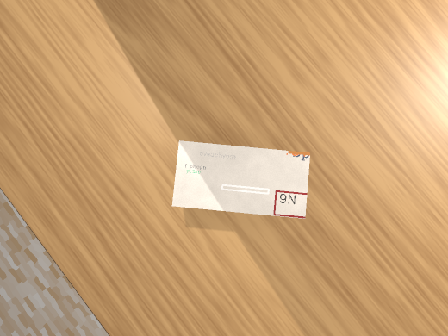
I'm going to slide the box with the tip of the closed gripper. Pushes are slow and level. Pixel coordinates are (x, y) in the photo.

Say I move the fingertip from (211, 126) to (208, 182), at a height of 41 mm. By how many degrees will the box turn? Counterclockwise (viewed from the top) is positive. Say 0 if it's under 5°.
31
